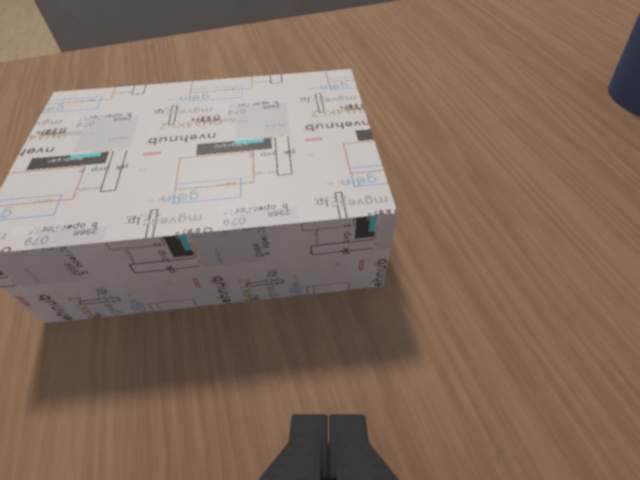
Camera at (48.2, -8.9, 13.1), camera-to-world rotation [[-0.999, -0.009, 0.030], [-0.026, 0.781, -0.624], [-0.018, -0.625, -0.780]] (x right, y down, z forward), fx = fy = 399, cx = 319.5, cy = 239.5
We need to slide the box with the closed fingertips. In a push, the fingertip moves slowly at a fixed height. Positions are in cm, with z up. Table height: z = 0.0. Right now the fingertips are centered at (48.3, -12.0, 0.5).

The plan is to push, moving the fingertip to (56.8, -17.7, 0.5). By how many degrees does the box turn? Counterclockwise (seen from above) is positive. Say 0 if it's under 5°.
-20
